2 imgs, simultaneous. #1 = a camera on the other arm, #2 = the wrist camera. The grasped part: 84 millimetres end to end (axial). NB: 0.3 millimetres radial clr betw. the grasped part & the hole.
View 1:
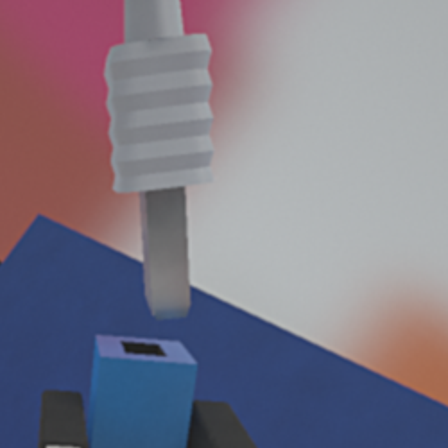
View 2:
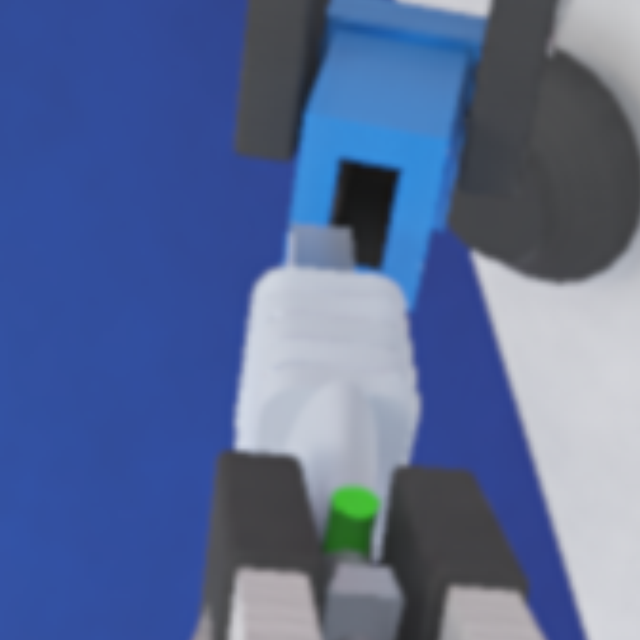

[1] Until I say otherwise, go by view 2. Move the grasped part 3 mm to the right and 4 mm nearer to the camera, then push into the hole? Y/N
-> No. Tilt the grasped part's rear end 10° to the left and 4° further from the camera, pivoting on its tip. Then make that move, and guide it straight in.
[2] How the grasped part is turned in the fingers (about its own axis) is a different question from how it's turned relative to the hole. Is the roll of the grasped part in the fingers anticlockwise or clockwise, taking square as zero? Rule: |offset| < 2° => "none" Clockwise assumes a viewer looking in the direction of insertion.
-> none
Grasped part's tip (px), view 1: x=167, y=313
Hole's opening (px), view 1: x=142, y=348
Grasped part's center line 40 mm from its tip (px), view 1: x=153, y=48
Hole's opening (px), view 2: x=360, y=215
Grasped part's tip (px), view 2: x=312, y=266
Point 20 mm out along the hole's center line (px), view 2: x=333, y=311
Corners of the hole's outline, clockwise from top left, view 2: x=338, y=156, x=402, y=168, x=382, y=272, x=321, y=260
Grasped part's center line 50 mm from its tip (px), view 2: x=329, y=549
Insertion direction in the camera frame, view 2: [0.21, -0.67, 0.71]
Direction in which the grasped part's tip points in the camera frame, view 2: [0.02, -0.66, 0.75]
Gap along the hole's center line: 6 mm
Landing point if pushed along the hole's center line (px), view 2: x=320, y=240
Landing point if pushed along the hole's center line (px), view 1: x=163, y=346
